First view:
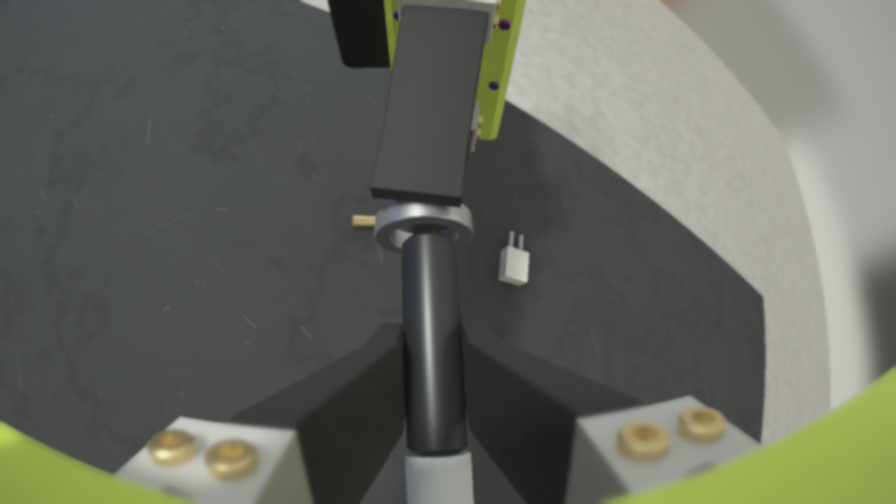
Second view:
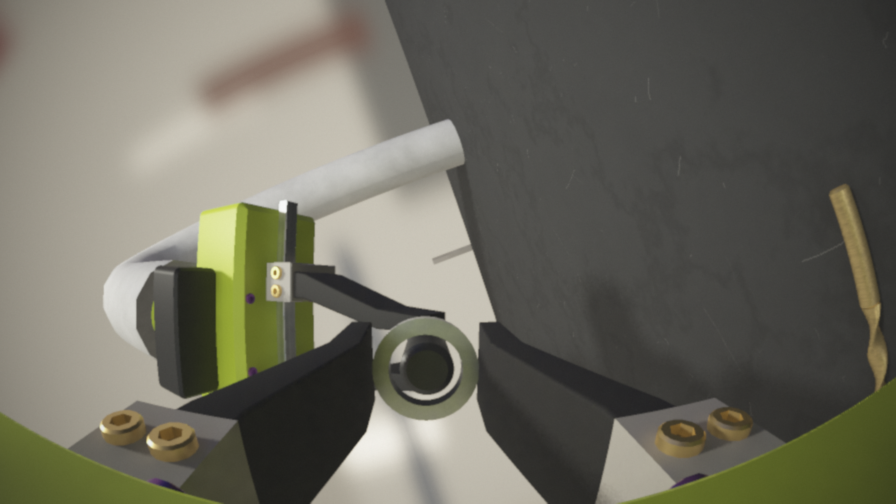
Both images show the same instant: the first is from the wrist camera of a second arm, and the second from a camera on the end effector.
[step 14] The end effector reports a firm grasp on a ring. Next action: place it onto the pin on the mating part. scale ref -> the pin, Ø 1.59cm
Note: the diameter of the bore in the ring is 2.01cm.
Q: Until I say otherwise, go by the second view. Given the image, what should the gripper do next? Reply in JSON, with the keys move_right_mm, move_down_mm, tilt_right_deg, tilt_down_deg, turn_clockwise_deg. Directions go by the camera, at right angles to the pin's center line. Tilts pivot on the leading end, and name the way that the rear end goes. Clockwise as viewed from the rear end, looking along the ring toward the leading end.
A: {"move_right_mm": 0.4, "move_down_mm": 1.3, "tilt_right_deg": 0, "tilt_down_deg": 0, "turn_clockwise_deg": 0}
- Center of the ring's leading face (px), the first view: (424, 238)
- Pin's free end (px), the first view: (428, 239)
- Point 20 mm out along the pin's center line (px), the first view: (426, 181)
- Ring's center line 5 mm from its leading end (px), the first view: (423, 223)
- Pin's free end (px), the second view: (427, 370)
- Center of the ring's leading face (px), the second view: (425, 366)
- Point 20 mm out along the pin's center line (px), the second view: (427, 389)
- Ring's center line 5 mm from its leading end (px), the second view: (425, 370)
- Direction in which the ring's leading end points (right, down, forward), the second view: [-0.06, 0.08, 0.99]
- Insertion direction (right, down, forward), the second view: [-0.06, 0.08, 0.99]
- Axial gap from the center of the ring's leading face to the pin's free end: 0.1 mm
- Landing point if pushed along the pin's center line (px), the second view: (425, 366)
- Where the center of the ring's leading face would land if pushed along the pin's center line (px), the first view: (424, 239)

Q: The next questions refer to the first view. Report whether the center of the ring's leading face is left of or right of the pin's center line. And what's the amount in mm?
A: Left, 1.3 mm

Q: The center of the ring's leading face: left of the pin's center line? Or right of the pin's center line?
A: Left
